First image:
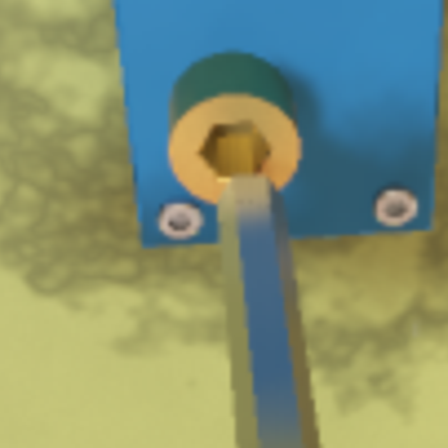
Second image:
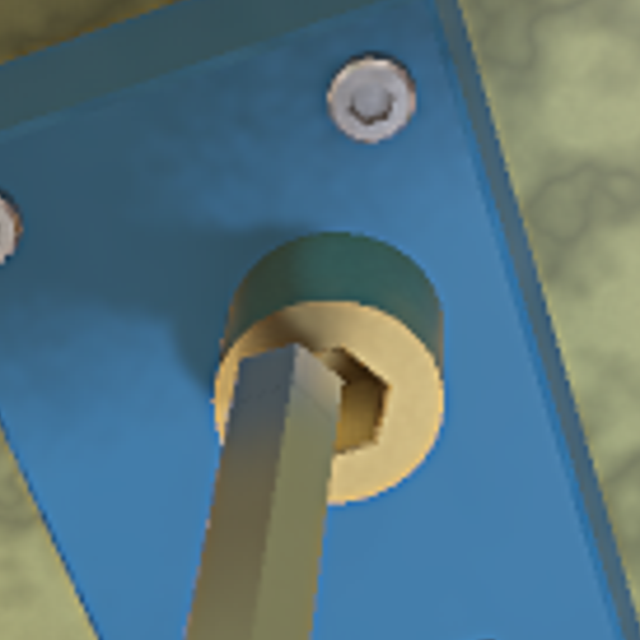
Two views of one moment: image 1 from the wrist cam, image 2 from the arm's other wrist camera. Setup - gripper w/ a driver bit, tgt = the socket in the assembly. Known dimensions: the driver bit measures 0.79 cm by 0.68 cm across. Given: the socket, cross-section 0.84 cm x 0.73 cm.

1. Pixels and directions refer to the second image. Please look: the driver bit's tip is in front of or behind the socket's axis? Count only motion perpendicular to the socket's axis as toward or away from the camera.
in front
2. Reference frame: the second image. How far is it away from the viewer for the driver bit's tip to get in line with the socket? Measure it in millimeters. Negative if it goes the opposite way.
3
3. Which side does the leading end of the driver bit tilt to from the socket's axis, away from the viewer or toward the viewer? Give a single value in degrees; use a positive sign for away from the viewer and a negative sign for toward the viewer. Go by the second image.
-0.5
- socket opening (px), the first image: [234, 151]
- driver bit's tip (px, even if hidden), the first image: [250, 197]
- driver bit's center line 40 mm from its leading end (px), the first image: [277, 436]
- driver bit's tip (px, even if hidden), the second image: [285, 392]
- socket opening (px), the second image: [327, 405]
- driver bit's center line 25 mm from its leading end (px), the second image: [251, 604]
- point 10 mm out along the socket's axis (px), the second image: [320, 480]
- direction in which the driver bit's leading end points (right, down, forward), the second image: [0.16, -0.64, 0.75]
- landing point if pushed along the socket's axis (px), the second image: [289, 362]
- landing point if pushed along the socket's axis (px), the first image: [248, 178]
